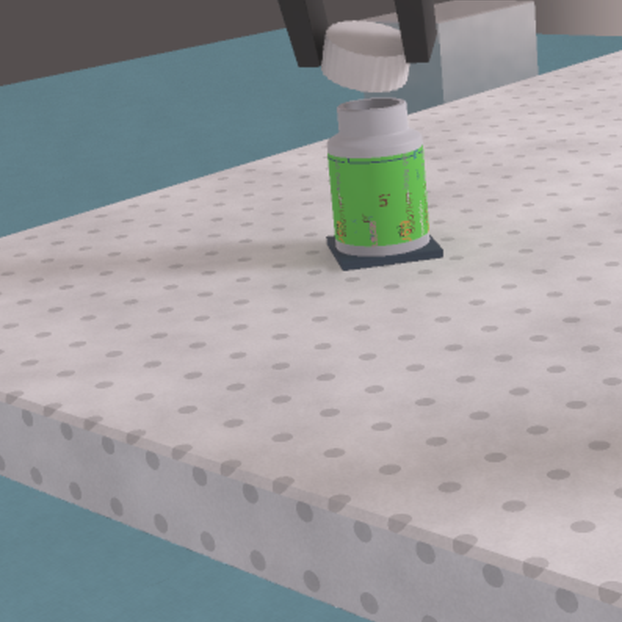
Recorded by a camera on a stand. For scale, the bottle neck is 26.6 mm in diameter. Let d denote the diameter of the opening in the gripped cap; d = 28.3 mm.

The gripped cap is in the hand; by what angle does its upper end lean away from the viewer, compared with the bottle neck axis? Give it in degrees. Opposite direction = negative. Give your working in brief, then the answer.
If it were straight, the gripped cap would be seen about 81° from end-on
It's seen about 66° from end-on
Its upper end leans 81 - 66 = 15° toward the viewer, so its lower end points away from the viewer
Answer: -15
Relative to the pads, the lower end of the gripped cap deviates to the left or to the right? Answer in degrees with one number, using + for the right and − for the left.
-16
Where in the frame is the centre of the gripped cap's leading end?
(364, 73)
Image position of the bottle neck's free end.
(371, 104)
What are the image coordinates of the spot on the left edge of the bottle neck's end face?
(338, 106)
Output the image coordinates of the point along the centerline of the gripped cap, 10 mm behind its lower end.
(367, 49)
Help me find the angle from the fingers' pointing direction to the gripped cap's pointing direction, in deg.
20
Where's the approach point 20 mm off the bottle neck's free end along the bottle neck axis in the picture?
(367, 52)
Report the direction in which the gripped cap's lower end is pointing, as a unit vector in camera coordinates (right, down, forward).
[-0.16, 0.86, 0.48]
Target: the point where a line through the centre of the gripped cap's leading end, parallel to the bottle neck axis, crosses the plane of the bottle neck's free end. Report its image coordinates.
(366, 105)
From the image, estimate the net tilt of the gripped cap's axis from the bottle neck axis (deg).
20
